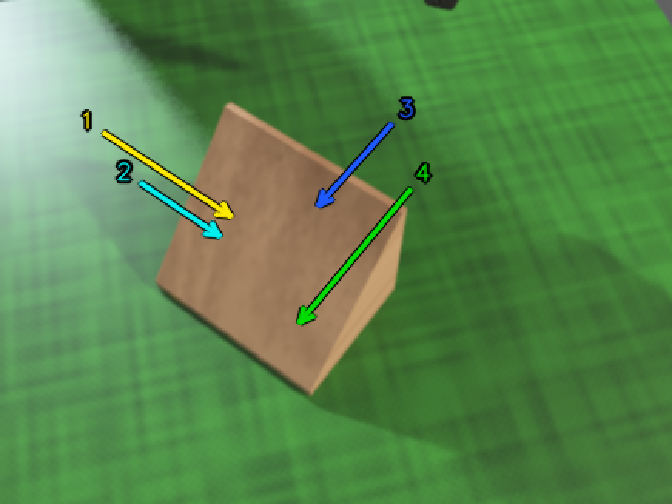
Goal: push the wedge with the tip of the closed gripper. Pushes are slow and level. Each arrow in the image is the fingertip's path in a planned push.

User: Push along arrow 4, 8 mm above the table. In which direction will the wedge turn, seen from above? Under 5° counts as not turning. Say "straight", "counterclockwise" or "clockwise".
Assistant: clockwise
